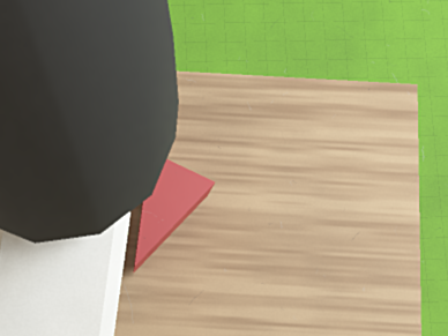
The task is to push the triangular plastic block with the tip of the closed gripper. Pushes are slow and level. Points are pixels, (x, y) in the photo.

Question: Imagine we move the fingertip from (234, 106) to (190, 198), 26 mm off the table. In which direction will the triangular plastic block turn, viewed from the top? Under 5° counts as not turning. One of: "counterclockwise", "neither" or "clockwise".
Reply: clockwise
